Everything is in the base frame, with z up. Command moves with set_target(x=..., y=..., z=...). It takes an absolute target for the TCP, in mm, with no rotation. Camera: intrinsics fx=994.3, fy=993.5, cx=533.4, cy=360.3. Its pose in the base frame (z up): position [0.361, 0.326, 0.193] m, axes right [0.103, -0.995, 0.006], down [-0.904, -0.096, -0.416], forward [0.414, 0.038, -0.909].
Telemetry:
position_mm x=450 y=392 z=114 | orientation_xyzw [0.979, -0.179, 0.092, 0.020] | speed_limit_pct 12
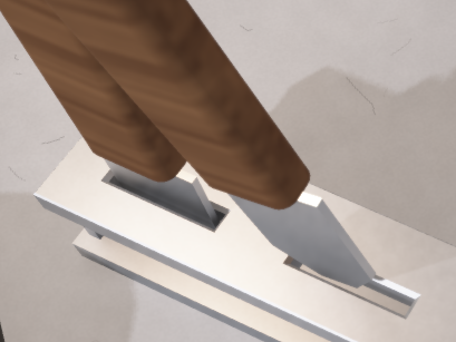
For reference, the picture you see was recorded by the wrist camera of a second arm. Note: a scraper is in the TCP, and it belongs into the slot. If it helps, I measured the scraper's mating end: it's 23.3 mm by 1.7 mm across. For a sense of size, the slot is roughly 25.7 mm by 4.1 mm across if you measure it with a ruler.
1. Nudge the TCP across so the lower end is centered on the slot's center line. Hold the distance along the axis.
set_target(x=451, y=390, z=114)
